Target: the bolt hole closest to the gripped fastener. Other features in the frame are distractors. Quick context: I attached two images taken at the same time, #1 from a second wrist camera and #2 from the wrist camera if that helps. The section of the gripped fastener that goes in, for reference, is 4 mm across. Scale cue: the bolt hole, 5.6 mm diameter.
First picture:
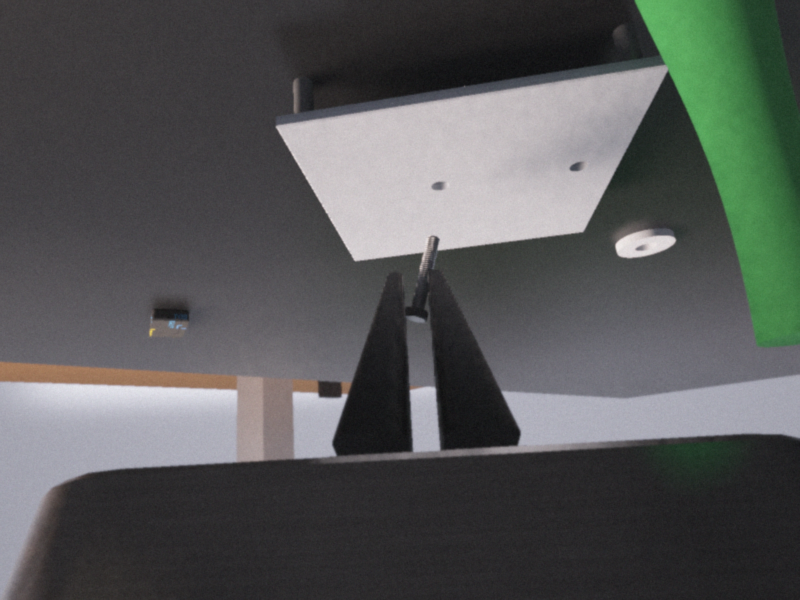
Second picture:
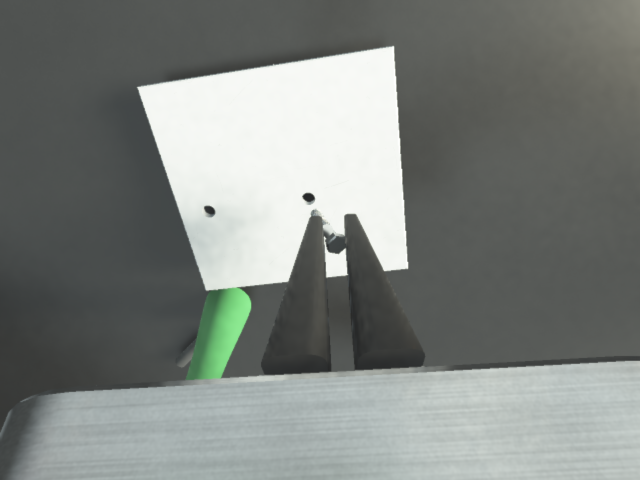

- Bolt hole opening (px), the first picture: (439, 186)
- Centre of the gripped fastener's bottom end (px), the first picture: (433, 237)
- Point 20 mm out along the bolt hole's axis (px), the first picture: (447, 246)
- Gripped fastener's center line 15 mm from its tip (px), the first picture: (423, 284)
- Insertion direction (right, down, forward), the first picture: [-0.08, -0.95, 0.30]
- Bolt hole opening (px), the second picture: (308, 198)
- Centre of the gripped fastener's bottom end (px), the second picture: (315, 213)
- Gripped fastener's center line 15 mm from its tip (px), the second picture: (327, 230)
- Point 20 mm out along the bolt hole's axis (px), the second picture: (305, 221)
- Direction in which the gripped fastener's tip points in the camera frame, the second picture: [-0.28, -0.45, 0.85]
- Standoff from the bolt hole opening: 16.4 mm
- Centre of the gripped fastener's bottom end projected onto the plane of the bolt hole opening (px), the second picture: (317, 195)
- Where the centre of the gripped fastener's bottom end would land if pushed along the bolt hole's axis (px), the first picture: (428, 189)
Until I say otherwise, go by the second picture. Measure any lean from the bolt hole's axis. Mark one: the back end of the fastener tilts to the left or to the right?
right
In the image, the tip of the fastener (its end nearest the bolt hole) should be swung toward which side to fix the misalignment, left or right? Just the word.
right
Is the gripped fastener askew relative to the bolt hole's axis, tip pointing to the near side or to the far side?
Far side
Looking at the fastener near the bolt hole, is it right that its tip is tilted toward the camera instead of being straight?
No
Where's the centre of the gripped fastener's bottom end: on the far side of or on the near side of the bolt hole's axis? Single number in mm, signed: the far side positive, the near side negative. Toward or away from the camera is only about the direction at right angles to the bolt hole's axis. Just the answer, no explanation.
-1.9
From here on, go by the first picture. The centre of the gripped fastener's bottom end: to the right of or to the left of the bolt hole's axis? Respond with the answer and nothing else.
Left
